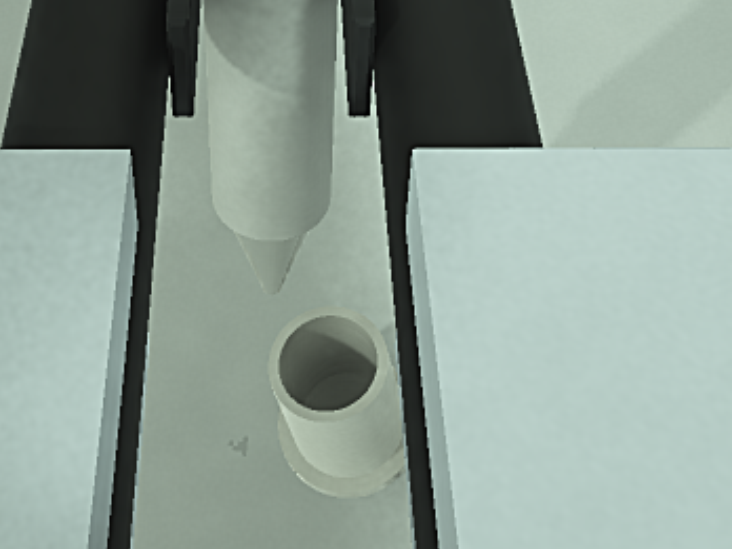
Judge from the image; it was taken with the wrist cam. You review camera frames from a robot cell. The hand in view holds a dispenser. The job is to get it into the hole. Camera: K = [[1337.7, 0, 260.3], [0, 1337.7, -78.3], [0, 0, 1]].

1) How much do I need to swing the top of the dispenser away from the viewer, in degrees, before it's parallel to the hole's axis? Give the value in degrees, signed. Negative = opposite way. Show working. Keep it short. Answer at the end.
Bottom at (271, 287)
30 mm back along its center line: (271, 118)
If it were straight, that would be at (220, 153)
The difference has a component of 19.3 px away from the viewer
At about 7.45 px/mm, that's 19.3 / 7.45 = 2.6 mm
Its top leans asin(2.6 / 30) = 5° that way, so its bottom points toward the viewer
Answer: -5
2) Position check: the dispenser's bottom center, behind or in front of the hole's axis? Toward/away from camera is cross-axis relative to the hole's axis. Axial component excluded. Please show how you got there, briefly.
Bottom at (271, 287), hole at (327, 362)
Gap along the axis ≈ 8.5 mm
Pushed straight in, it lands at (283, 319)
Its miss has a component of 56.3 px away from the viewer
Scale that way ≈ 7.31 px/mm
Offset = 56.3 / 7.31 = 7.7 mm
Answer: Behind
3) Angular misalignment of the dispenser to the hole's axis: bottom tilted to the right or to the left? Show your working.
Bottom at (271, 287)
30 mm back along its center line: (271, 118)
If it were straight, that would be at (220, 153)
The difference has a component of 60.2 px to the right
At about 9.18 px/mm, that's 60.2 / 9.18 = 6.6 mm
Its top leans asin(6.6 / 30) = 13° that way, so its bottom points to the left
Answer: Left
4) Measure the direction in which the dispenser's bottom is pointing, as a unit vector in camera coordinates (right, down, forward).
[0.01, 0.79, 0.61]
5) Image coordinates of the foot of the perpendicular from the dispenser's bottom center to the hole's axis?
(316, 331)
